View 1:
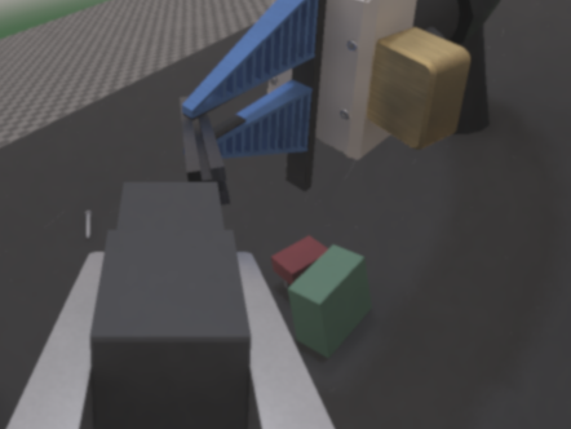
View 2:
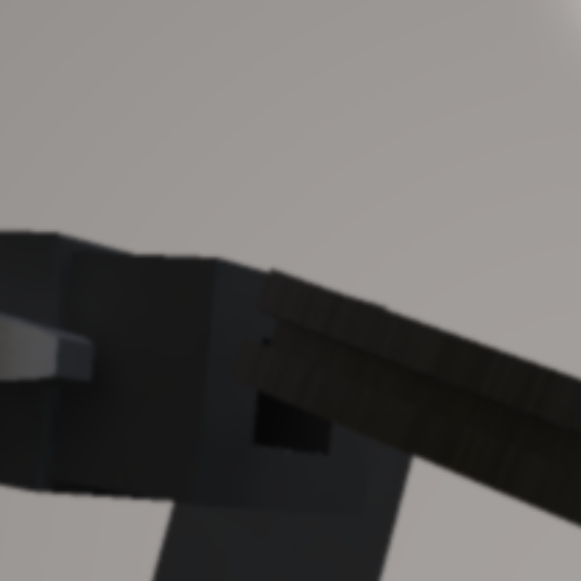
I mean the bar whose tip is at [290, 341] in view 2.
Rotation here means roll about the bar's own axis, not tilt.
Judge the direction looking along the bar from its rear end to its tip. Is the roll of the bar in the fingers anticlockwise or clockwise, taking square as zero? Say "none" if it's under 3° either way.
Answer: Clockwise
